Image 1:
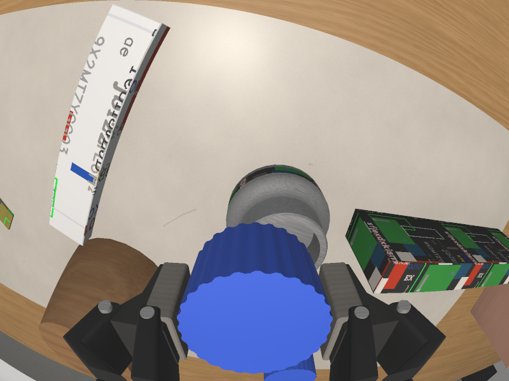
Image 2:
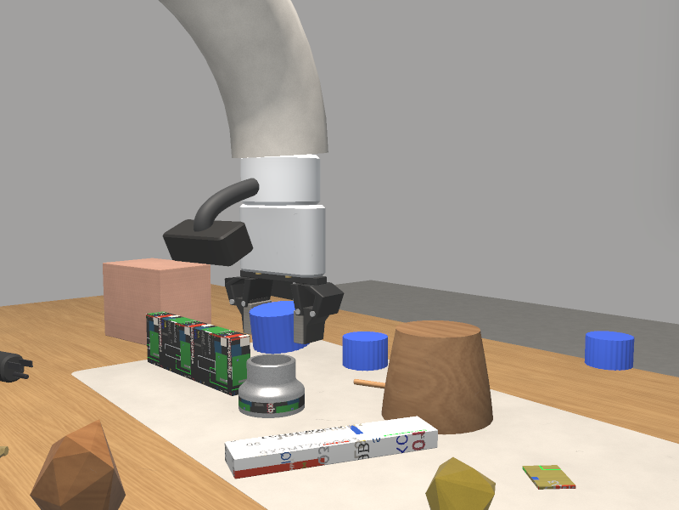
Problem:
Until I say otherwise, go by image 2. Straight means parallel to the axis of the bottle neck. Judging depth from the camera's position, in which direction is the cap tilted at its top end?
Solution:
Toward the camera's position

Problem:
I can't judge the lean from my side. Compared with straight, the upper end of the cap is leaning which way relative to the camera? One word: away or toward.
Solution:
toward

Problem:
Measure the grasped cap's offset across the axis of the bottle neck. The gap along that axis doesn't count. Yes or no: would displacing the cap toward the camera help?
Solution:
No

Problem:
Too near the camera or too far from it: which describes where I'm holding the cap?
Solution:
Too near the camera.

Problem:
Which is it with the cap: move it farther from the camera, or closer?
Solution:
Move it farther from the camera, 9.5 mm.

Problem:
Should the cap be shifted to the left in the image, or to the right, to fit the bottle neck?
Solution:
It should be shifted to the left.

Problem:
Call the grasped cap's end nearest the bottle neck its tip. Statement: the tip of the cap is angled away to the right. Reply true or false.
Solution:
true

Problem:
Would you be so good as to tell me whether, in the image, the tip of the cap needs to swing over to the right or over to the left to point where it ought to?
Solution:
It needs to swing 5° over to the left.
